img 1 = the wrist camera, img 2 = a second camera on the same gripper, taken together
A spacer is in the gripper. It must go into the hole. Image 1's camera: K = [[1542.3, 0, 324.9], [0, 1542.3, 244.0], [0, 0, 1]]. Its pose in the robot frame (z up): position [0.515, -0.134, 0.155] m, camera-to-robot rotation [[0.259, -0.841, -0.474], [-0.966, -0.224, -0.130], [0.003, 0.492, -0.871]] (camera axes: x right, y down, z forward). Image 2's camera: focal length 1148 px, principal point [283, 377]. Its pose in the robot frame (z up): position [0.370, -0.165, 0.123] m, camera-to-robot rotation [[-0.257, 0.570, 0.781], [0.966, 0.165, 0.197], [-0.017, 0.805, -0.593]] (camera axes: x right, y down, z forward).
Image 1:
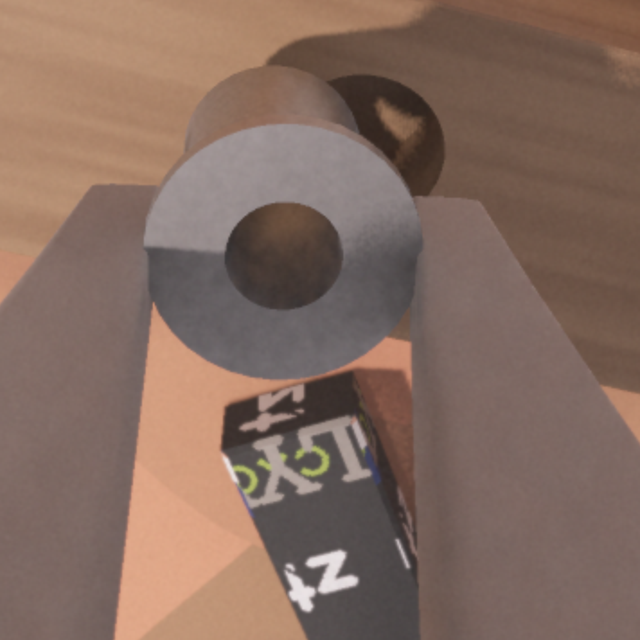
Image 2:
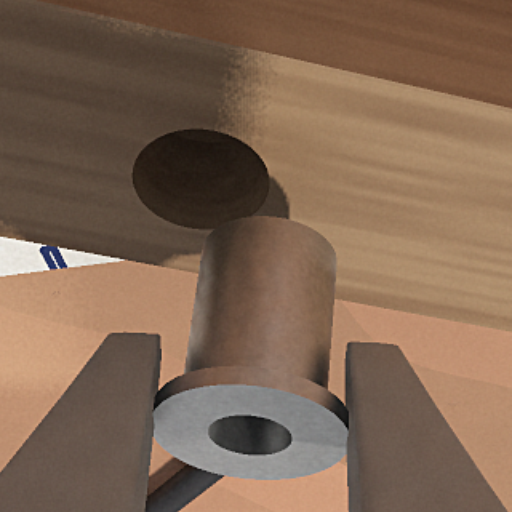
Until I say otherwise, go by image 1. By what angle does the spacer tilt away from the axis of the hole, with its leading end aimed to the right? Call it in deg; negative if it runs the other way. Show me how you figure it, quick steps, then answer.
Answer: Leading end at [272, 150]
20 mm back along its center line: [283, 247]
If it were straight, that would be at [264, 271]
The difference has a component of 18.4 px to the right
At about 13.92 px/mm, that's 18.4 / 13.92 = 1.3 mm
Its rear end leans asin(1.3 / 20) = 4° that way, so its leading end points to the left
Final answer: -4
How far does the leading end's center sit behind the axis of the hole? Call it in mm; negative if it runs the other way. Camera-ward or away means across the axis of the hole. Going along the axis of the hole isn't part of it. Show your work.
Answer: Image 1: leading end at [272, 150], hole at [360, 152]
Image 2: leading end at [269, 259], hole at [201, 181]
Let g be the gap along the axis, d the offset away from image 1's camera, and s the offset to the right in image 1
s ≈ -7.6 mm
In image 1 it looks -0.6 mm out along the axis: 0.44 g + 0.9 d + 0.06 s = -0.6
In image 2 it looks 7.5 mm out along the axis: 0.7 g - 0.71 d + 0.08 s = 7.5
Solving: g = 7.6 mm, d = -3.9 mm
Final answer: -3.9
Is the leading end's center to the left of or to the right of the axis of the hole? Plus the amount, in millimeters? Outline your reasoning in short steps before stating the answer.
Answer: Leading end at [272, 150], hole at [360, 152]
Gap along the axis ≈ 7.7 mm
Pushed straight in, it lands at [274, 111]
Its miss has a component of 86.2 px to the left
Scale that way ≈ 11.32 px/mm
Offset = 86.2 / 11.32 = 7.6 mm
Final answer: left, 7.6 mm
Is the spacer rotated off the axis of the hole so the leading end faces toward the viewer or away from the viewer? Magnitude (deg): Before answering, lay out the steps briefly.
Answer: Leading end at [272, 150]
20 mm back along its center line: [283, 247]
If it were straight, that would be at [264, 271]
The difference has a component of 23.7 px toward the viewer
At about 12.06 px/mm, that's 23.7 / 12.06 = 2.0 mm
Its rear end leans asin(2.0 / 20) = 6° that way, so its leading end points away from the viewer
Final answer: away, 6 degrees
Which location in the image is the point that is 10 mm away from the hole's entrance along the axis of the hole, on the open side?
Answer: [363, 205]
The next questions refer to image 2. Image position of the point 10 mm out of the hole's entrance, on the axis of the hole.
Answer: [195, 249]
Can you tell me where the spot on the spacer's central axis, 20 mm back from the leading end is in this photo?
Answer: [251, 421]
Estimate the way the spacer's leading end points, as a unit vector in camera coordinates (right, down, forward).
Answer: [0.08, -0.86, 0.51]
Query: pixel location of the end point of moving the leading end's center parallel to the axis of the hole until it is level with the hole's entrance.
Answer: [270, 208]
